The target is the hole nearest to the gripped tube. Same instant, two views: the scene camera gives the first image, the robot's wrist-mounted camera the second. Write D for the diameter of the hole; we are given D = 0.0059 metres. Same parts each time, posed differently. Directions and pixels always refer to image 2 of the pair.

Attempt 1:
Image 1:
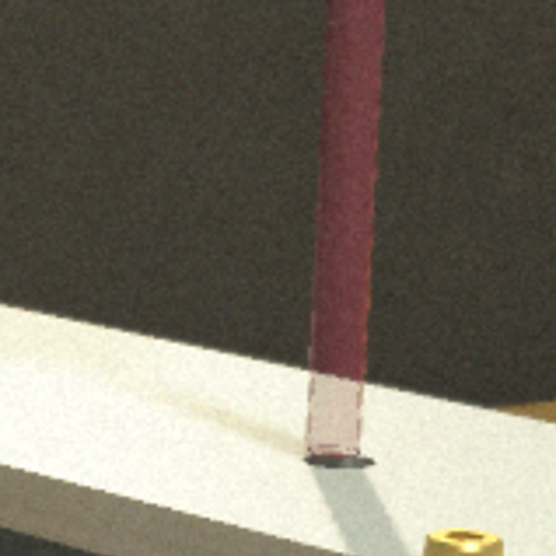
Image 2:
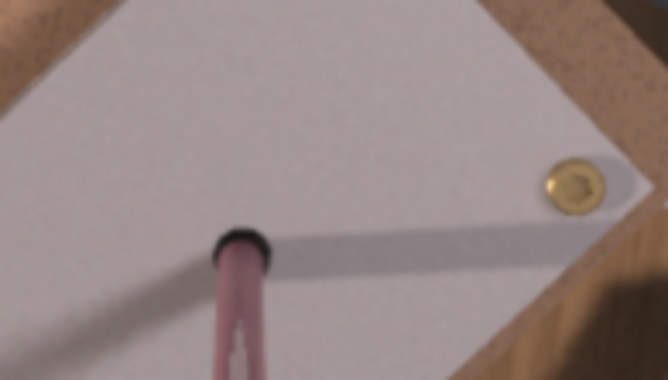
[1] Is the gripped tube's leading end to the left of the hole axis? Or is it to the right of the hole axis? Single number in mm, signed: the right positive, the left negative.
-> -0.2

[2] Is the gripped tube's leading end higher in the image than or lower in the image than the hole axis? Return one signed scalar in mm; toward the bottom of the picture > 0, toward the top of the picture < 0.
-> 0.5
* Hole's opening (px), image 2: (242, 256)

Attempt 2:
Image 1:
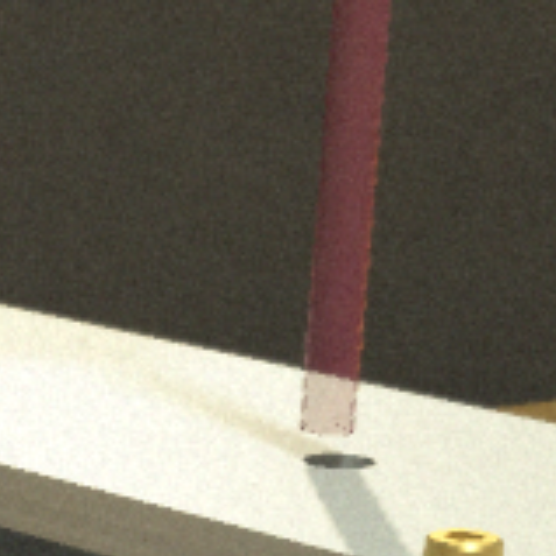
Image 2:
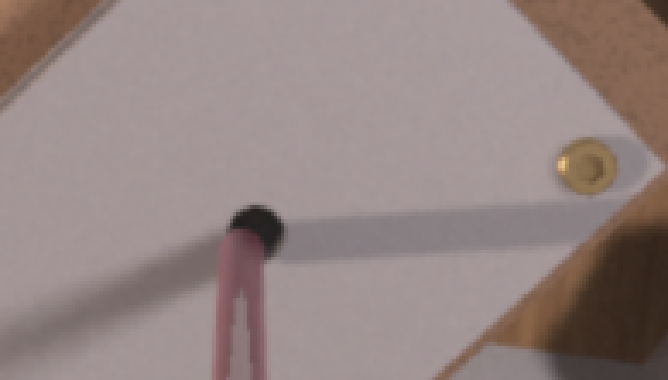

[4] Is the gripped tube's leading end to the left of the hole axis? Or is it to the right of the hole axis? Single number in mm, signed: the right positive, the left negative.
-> -1.5

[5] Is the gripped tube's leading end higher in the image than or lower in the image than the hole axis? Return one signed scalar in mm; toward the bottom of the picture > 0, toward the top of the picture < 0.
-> 1.0
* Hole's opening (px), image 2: (256, 234)

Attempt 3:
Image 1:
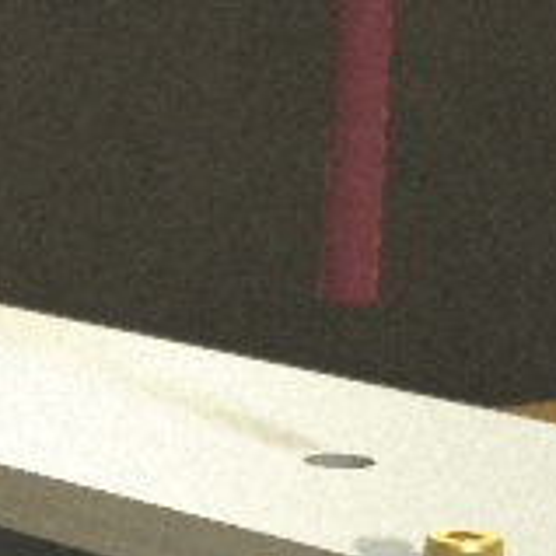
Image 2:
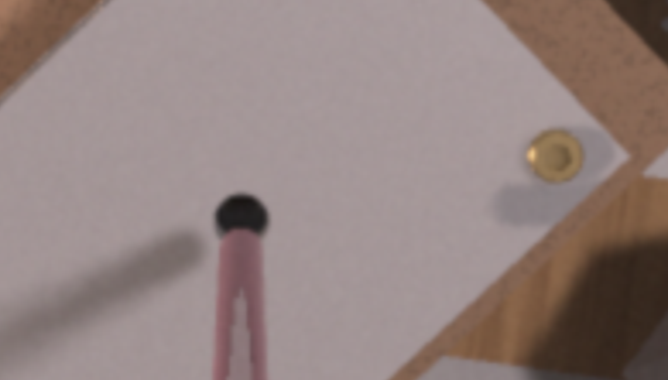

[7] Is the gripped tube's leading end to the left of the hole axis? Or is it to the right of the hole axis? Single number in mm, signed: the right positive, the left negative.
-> 0.0

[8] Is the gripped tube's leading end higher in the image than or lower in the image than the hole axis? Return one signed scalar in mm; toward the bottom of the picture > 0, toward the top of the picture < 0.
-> 0.0
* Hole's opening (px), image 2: (241, 221)

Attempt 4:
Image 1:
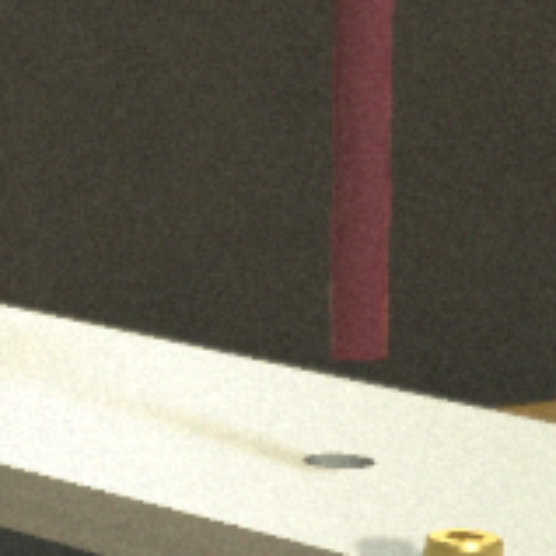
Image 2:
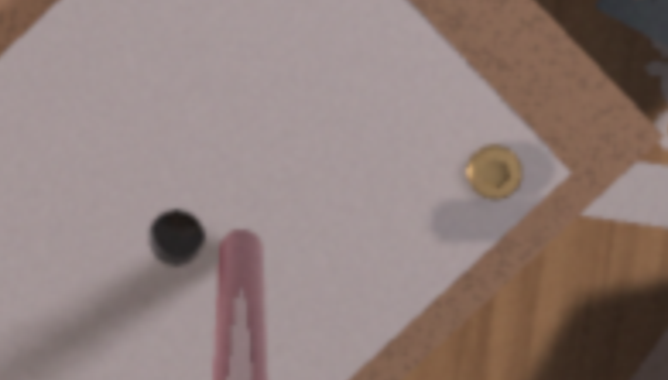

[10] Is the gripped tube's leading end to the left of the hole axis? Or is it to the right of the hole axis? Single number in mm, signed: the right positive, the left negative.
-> 6.9

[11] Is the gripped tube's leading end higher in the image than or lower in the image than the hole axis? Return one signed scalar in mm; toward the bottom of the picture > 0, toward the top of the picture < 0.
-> -0.7
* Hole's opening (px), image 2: (176, 237)

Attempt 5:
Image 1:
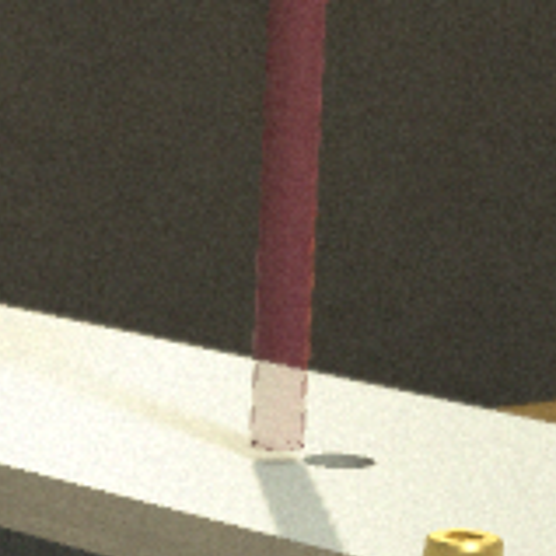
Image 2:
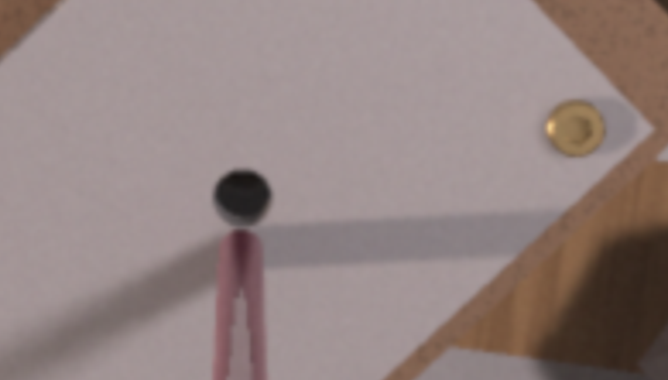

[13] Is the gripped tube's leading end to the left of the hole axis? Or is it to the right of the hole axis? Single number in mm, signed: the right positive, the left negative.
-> -0.1

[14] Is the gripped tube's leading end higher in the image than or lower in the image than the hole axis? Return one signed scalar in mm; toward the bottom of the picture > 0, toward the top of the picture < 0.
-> 5.0
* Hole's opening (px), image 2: (242, 198)

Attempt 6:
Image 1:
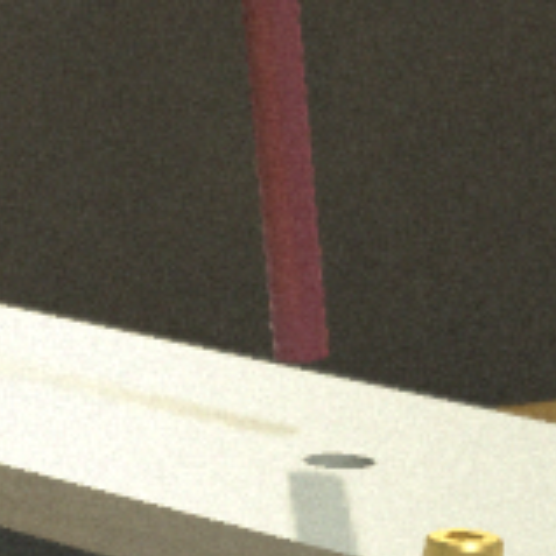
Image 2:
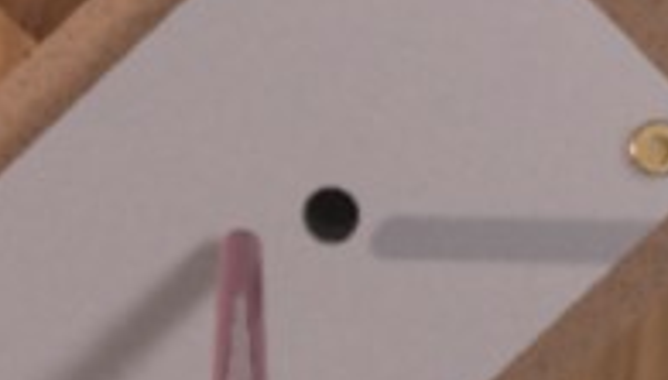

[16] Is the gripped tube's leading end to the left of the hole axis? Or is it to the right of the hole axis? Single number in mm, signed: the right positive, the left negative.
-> -8.6

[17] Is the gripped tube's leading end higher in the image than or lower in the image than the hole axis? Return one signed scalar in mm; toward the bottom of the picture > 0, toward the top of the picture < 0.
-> 3.0
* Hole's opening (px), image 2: (331, 215)
